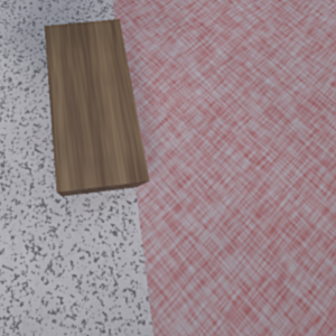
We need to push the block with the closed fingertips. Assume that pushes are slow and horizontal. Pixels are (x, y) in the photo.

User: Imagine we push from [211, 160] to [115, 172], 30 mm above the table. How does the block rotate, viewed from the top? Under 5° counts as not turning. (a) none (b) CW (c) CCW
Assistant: b
